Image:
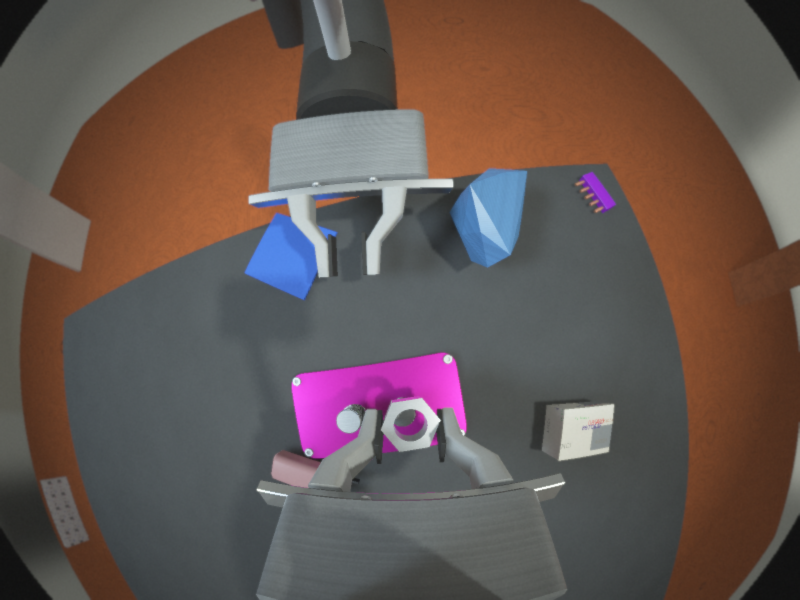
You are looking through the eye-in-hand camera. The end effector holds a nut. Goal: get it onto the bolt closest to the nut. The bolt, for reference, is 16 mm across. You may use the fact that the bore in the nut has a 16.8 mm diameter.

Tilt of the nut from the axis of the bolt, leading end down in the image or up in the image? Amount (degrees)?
1 deg down
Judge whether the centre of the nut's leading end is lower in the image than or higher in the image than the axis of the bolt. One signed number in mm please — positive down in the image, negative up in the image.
0
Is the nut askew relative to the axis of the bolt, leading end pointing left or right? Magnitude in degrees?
4 deg left
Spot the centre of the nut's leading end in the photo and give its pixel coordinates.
(408, 420)
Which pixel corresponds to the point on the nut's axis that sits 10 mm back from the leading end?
(410, 424)
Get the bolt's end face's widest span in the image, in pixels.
24
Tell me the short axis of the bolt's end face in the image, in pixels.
23
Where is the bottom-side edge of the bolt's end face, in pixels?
(402, 426)
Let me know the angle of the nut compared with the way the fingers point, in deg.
35
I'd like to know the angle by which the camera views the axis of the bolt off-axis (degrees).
10
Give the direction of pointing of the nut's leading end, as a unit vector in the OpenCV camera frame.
[-0.02, 0.25, 0.97]
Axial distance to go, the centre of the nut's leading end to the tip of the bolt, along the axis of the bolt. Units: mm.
Hard to tell when looking along the axis: roughly 15 to 34 mm. A look from the side would help.
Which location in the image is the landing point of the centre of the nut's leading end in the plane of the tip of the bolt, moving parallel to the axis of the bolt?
(408, 415)
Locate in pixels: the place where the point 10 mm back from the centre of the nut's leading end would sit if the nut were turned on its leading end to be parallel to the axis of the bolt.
(409, 424)
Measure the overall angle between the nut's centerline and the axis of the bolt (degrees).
4
